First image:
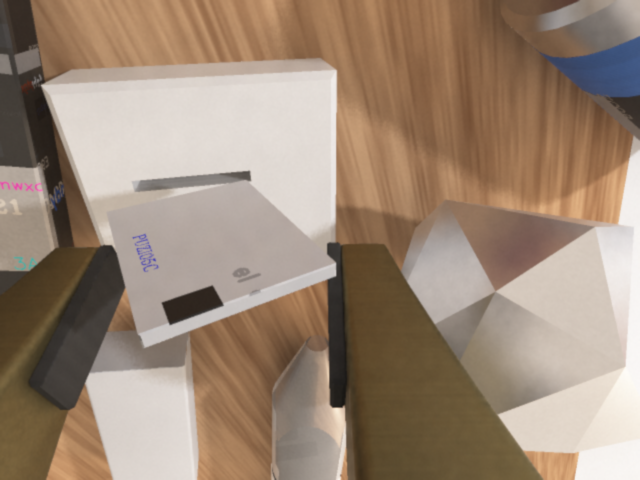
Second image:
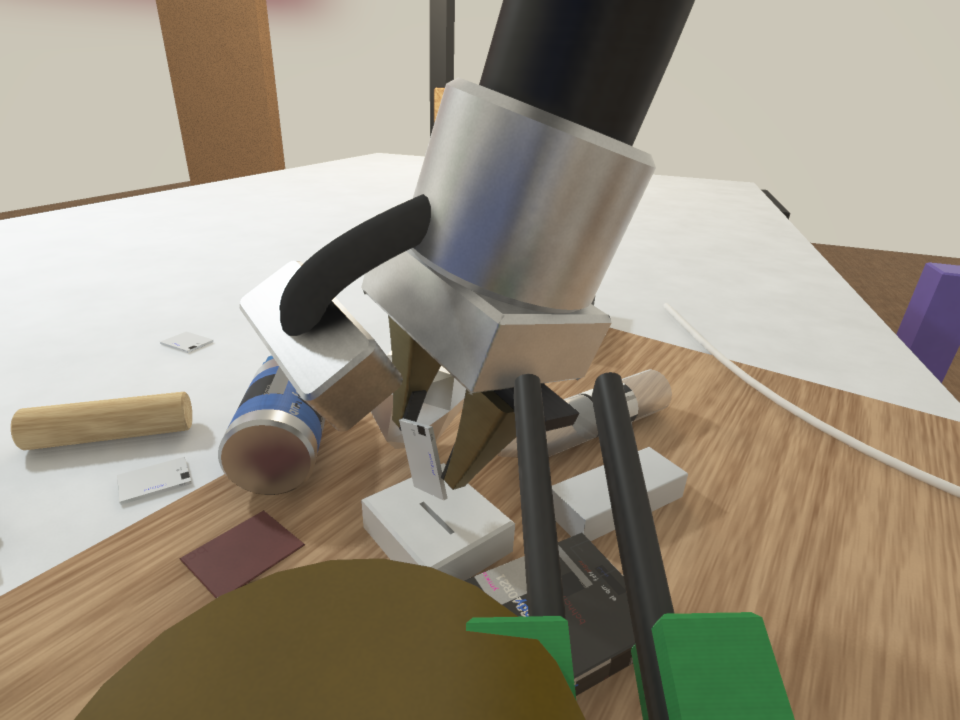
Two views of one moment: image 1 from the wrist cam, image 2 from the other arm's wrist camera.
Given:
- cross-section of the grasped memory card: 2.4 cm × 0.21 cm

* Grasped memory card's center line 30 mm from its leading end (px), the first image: (243, 293)
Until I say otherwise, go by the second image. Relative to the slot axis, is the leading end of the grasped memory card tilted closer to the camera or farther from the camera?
Closer
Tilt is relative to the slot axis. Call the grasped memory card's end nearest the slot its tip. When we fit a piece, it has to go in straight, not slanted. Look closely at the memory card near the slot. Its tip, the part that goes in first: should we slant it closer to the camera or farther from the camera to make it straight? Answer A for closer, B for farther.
B
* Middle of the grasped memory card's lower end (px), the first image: (182, 199)
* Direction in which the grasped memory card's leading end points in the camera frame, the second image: [0.18, 0.96, 0.20]
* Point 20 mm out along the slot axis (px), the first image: (184, 227)
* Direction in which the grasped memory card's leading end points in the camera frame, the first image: [-0.50, -0.45, 0.74]
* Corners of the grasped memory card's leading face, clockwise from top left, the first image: (106, 211), (245, 179), (247, 189), (109, 222)
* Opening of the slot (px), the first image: (193, 181)
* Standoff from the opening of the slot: 15.9 mm
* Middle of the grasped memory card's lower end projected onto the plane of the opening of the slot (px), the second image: (430, 520)
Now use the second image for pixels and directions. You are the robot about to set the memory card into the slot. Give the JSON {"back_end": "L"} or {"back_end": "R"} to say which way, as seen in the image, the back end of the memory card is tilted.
{"back_end": "L"}
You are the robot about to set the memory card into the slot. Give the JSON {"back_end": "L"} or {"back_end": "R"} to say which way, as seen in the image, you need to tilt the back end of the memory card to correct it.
{"back_end": "R"}
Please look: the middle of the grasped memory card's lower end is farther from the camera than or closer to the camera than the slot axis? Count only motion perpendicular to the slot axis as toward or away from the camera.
Closer
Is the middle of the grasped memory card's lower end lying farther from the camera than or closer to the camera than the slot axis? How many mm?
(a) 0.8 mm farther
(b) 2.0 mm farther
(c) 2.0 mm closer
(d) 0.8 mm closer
c
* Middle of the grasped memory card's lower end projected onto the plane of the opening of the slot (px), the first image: (189, 166)
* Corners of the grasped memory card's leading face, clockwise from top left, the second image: (413, 487), (417, 485), (447, 498), (443, 501)
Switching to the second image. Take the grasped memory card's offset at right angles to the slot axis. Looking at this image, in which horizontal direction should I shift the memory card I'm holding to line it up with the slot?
To the right.
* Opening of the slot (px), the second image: (436, 517)
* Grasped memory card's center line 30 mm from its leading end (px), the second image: (416, 427)
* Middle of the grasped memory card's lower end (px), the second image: (430, 492)
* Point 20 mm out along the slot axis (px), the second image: (436, 481)
